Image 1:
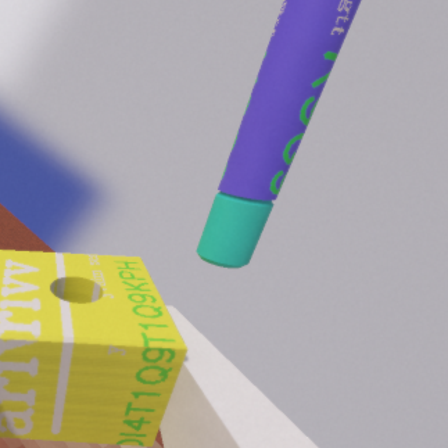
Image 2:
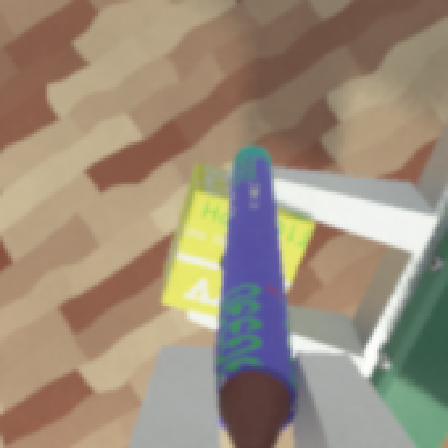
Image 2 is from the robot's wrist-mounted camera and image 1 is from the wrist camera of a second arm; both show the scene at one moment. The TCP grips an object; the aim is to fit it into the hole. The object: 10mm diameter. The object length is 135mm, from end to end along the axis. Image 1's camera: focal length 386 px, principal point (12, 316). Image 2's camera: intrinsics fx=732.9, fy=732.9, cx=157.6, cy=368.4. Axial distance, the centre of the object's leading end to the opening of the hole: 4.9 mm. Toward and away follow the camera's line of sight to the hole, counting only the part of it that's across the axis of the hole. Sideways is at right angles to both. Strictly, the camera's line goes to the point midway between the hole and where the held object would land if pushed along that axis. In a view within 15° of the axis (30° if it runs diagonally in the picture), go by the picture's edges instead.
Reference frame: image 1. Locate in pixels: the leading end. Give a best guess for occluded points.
(220, 260)

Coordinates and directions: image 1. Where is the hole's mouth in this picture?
(76, 289)

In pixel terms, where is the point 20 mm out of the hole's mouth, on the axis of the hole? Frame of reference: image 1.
(90, 188)

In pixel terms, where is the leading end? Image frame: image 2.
(252, 164)

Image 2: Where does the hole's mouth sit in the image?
(238, 262)

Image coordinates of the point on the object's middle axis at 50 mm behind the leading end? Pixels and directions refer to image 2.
(252, 222)

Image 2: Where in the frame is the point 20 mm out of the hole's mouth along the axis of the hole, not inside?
(241, 295)

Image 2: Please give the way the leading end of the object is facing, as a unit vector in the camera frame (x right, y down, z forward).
[0.11, -0.47, 0.87]

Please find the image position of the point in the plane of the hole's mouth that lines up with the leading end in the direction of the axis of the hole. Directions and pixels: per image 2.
(250, 158)

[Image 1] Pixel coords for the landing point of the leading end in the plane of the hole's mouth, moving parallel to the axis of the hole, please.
(212, 281)

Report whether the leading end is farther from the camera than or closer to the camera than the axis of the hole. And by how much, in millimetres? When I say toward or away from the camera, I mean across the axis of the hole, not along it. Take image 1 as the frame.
Farther, 15.8 mm

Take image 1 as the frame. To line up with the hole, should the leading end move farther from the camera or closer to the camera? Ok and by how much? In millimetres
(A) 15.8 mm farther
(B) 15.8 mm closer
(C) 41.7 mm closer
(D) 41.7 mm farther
B

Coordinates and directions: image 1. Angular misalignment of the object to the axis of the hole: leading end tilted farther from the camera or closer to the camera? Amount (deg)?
Closer, 6°

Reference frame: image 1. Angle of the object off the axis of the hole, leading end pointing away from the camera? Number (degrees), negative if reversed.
-6

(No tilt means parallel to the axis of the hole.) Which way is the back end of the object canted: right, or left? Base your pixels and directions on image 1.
It's canted right.

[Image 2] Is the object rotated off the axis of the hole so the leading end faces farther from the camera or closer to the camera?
Farther

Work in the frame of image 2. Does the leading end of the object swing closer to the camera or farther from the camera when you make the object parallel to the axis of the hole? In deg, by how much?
Closer, 5°
